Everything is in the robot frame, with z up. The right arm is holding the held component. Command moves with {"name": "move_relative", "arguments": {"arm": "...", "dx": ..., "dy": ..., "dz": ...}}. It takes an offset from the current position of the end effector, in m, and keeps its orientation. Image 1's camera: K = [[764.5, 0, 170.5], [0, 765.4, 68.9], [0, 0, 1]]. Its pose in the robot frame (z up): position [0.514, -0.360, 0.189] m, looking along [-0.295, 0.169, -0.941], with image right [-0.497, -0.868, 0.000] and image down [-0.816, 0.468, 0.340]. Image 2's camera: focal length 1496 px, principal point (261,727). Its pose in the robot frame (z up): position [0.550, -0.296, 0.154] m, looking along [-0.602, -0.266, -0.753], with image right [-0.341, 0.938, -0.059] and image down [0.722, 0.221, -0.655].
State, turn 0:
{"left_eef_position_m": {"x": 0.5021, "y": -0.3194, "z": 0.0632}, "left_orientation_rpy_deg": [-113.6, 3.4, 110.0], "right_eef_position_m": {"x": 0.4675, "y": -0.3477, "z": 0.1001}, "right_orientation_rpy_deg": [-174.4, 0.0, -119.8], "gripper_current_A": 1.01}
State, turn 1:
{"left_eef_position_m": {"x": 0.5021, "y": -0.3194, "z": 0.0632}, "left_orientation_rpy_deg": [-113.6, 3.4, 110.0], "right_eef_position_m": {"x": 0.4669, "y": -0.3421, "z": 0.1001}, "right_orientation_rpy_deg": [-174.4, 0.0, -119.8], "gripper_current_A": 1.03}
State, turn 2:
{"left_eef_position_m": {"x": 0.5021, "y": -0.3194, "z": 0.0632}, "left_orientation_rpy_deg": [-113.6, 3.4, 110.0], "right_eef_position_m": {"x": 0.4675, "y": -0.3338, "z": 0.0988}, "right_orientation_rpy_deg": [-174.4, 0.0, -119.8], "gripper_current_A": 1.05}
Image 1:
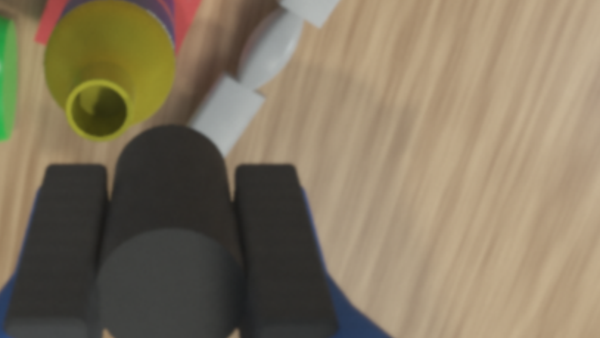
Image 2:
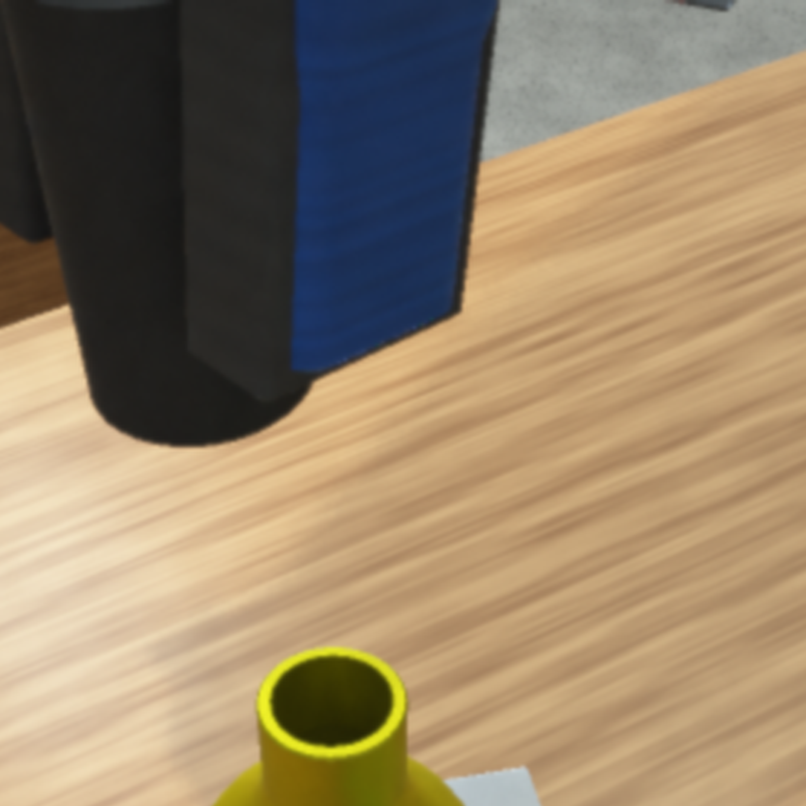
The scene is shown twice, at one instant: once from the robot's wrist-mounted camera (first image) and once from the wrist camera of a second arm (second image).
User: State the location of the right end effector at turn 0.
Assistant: {"x": 0.4675, "y": -0.3477, "z": 0.1001}

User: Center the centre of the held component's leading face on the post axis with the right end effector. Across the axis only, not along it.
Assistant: {"name": "move_relative", "arguments": {"arm": "right", "dx": 0.0061, "dy": 0.0111, "dz": 0.0000}}
